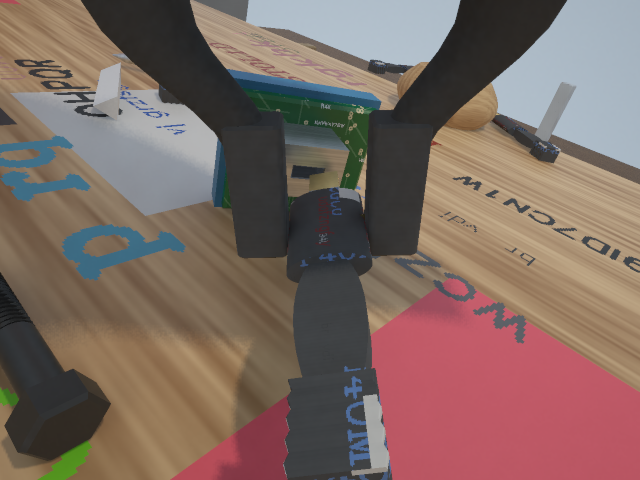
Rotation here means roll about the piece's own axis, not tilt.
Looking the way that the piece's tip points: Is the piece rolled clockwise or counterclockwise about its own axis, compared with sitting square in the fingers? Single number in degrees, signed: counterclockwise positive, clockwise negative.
9
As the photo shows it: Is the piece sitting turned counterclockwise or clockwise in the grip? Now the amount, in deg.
9° counterclockwise
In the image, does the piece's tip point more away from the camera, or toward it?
Away
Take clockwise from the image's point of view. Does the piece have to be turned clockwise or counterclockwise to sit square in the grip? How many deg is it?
9° clockwise
